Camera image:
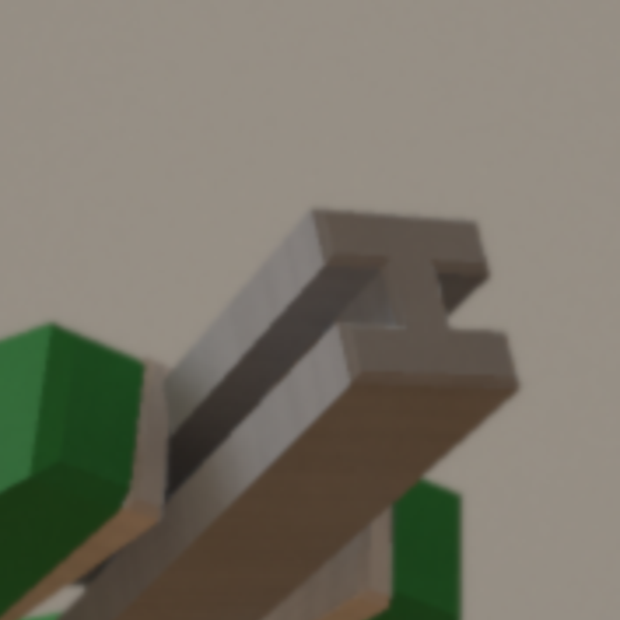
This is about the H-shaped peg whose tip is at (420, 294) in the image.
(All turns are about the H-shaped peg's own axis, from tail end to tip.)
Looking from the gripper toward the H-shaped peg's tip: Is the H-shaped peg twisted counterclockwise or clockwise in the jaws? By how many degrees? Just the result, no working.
Clockwise, 16°
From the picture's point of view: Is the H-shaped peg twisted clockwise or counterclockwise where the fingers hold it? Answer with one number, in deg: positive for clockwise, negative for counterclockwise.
-16
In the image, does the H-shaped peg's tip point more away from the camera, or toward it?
Toward
